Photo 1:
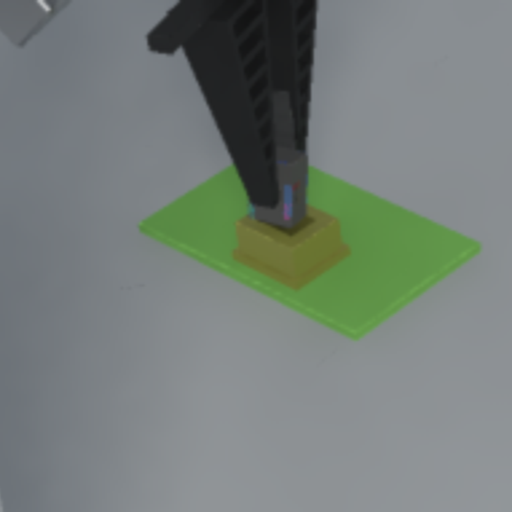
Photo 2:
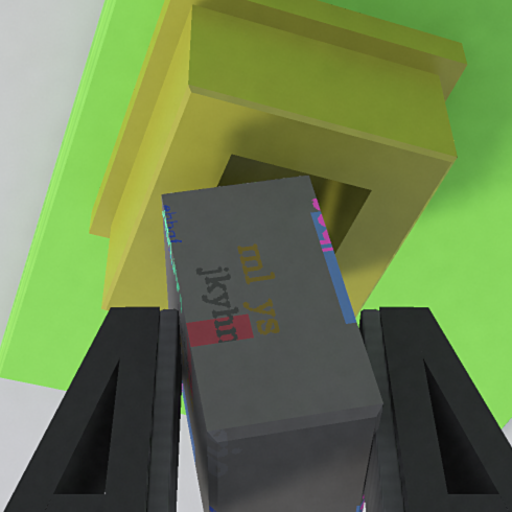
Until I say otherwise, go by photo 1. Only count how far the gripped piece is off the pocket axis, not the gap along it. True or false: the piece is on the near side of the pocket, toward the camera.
True
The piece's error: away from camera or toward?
Toward the camera.
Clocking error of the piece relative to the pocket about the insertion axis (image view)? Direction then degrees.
CCW 18.8 deg
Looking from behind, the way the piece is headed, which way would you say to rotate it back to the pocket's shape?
Clockwise.
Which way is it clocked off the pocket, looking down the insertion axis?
Counterclockwise
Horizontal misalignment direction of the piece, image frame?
left
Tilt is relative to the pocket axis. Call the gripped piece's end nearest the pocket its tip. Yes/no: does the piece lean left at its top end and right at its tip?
no
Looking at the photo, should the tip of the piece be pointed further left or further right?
It should be pointed further right.
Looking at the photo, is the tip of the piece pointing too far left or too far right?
It's pointing too far left.
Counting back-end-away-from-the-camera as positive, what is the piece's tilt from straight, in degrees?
7.3 degrees
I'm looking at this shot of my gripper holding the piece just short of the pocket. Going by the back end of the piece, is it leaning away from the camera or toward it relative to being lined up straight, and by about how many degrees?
Away from the camera, 7.3°
